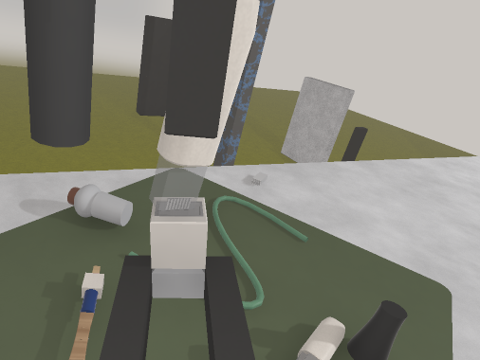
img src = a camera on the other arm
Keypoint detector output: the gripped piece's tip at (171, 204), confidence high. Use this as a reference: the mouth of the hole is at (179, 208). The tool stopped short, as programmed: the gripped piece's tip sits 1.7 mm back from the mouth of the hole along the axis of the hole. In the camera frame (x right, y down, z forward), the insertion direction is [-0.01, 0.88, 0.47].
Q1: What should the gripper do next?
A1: Swing the gripped piece's rear end 14° left, pivoting on its tip. Roll it 28° clockwise, as seen from its rear end. Shift the gripped piece 2 mm right. Then guide it straight in.
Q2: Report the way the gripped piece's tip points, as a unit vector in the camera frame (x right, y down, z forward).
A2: [-0.25, 0.86, 0.45]
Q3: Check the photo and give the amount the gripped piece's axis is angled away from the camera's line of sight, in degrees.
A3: 61°
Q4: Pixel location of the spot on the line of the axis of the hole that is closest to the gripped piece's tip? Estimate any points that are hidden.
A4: (179, 203)
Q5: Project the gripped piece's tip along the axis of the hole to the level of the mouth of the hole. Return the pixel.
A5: (171, 209)
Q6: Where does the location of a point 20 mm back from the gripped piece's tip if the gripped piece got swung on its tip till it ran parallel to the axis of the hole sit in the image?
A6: (171, 137)
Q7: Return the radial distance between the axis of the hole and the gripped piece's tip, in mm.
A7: 2 mm
